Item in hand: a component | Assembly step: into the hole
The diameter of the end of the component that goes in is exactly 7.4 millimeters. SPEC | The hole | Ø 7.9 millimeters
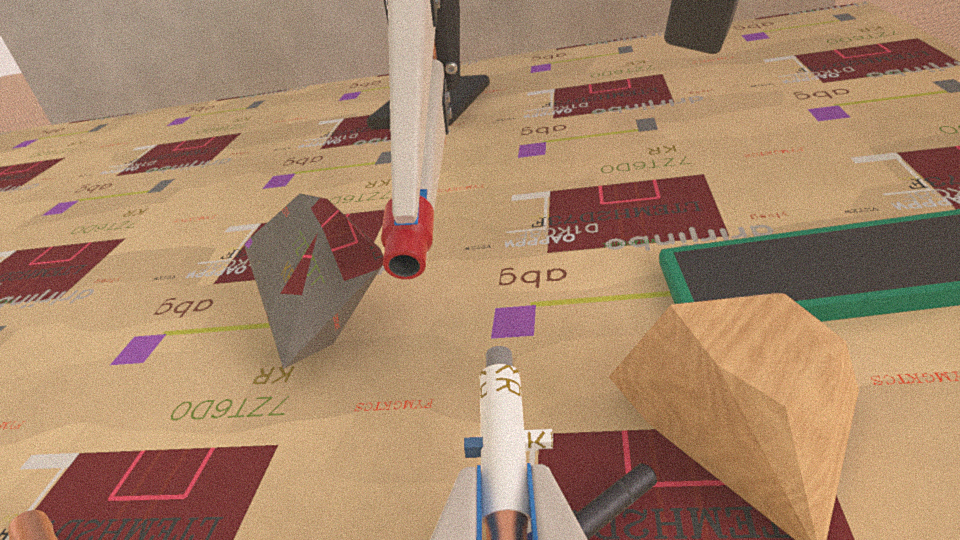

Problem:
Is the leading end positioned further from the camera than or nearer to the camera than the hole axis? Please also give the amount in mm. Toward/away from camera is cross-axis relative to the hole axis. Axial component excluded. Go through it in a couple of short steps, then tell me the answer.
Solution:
Leading end at (498, 353), hole at (404, 265)
Gap along the axis ≈ 17.4 mm
Pushed straight in, it lands at (496, 306)
Its miss has a component of 38.8 px further from the camera
Scale that way ≈ 2.37 px/mm
Offset = 38.8 / 2.37 = 16.4 mm
So: 16.4 mm further

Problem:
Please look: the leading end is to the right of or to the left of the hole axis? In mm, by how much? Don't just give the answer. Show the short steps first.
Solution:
Leading end at (498, 353), hole at (404, 265)
Gap along the axis ≈ 17.4 mm
Pushed straight in, it lands at (496, 306)
Its miss has a component of 93.1 px to the right
Scale that way ≈ 3.48 px/mm
Offset = 93.1 / 3.48 = 26.8 mm
So: 26.8 mm right
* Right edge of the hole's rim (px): (418, 266)
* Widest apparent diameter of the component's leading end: 26 px
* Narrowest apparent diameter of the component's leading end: 16 px
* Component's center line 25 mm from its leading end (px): (502, 433)
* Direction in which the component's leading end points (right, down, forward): [-0.02, -0.72, 0.70]
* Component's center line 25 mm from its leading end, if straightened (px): (502, 433)
